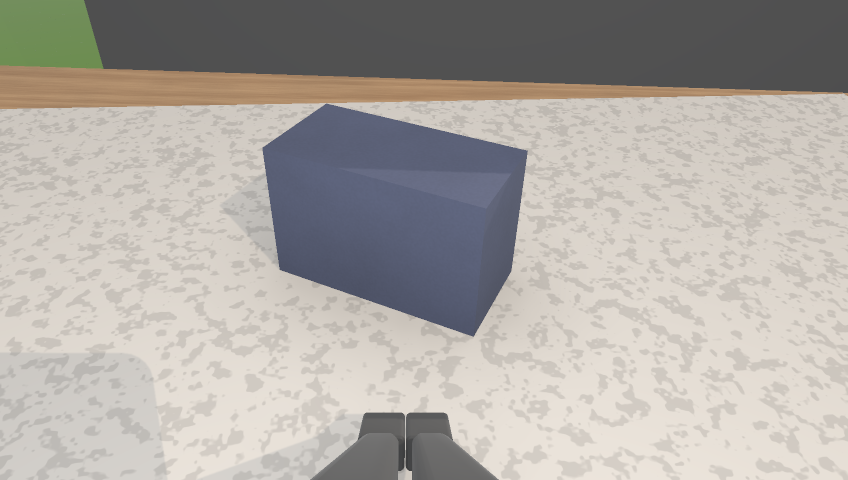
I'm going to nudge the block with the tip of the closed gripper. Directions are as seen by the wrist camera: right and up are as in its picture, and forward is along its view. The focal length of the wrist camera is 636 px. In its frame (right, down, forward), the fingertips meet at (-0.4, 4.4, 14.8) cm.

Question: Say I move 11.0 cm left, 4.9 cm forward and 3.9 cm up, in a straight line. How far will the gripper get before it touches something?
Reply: All the way

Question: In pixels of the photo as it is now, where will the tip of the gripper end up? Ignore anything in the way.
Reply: (56, 253)

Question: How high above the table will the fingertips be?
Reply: 0.9 cm
